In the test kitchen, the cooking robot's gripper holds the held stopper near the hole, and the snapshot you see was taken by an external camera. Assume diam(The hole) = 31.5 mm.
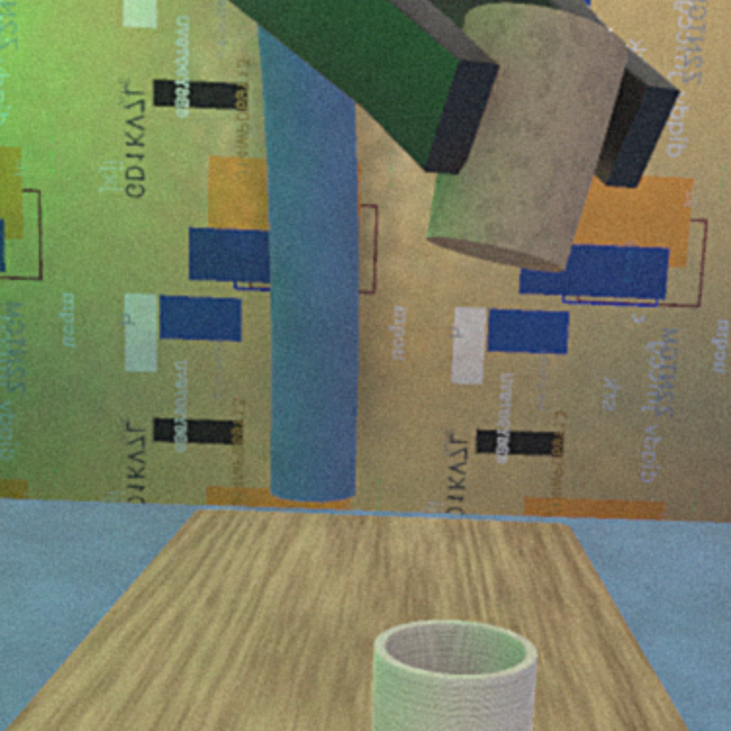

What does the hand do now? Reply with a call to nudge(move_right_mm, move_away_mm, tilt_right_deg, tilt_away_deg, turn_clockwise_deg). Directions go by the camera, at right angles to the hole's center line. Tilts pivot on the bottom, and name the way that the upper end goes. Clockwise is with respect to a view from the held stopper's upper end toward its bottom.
nudge(-3.9, 6.0, -10, -6, 0)
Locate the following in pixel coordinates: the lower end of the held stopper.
(494, 254)
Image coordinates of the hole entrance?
(455, 647)
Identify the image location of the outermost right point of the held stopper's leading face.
(564, 270)
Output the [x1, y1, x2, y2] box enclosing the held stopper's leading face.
[426, 236, 564, 271]
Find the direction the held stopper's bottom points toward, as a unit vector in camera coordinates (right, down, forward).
[-0.23, 0.97, 0.08]
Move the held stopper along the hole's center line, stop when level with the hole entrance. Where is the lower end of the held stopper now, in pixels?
(472, 658)
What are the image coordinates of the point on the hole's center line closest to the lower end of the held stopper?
(475, 254)
